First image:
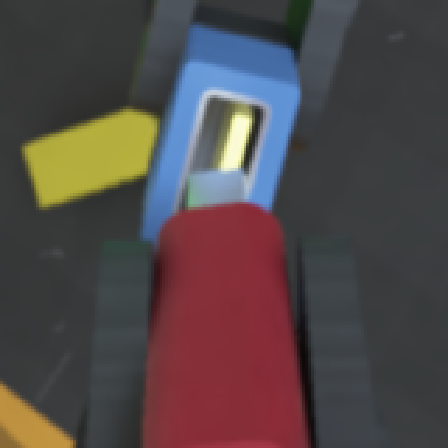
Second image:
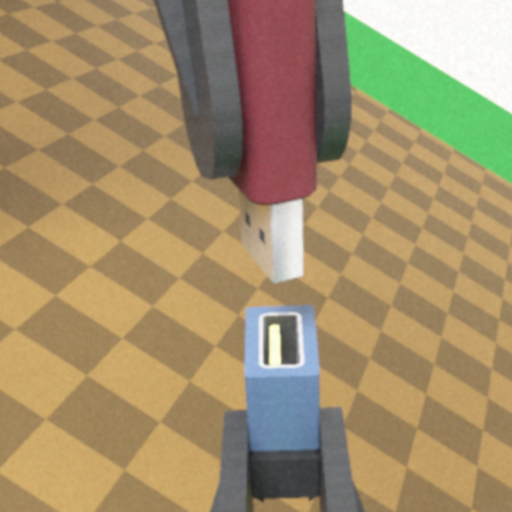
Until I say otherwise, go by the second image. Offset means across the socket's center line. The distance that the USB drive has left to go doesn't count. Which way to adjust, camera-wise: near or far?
Near.
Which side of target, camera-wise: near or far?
Far.
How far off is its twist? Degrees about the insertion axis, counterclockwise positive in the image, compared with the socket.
+22
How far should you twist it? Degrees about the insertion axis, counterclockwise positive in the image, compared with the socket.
-22
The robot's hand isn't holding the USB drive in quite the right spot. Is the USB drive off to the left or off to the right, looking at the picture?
It's off to the left.
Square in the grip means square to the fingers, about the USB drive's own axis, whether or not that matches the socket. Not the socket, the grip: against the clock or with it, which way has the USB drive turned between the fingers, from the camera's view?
against
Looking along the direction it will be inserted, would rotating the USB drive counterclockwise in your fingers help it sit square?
No
